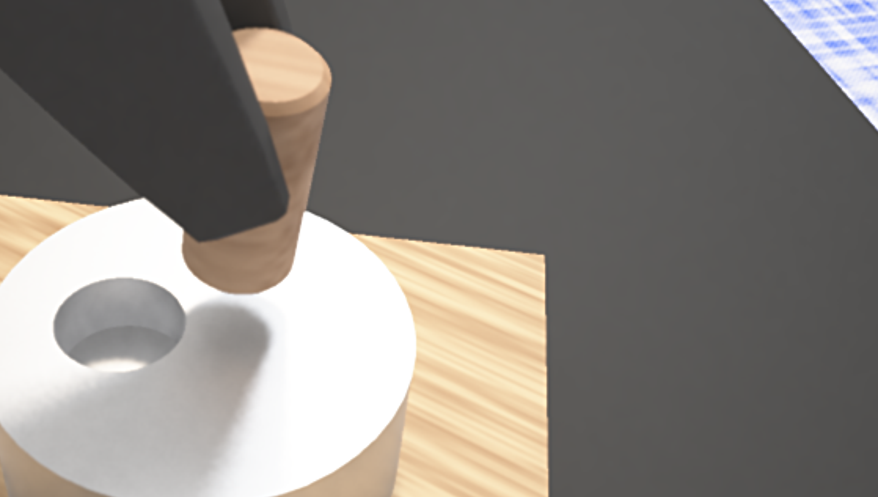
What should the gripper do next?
Tilt the gripped rod's top 5.6° to the left and 5.1° away from the viewer, pivoting on its tip. Move the gripped rod 23.0 mm to the left and 5.6 mm toward the viewer. Then push it straight in.
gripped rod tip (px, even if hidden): x=237, y=257
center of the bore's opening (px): x=119, y=322
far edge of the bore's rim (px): x=119, y=276
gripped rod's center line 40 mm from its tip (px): x=261, y=89
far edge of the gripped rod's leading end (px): x=234, y=222
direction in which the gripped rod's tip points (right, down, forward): [-0.11, 0.64, 0.76]
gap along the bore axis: 9.9 mm
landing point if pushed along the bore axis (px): x=237, y=295
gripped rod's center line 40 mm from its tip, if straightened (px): x=236, y=76
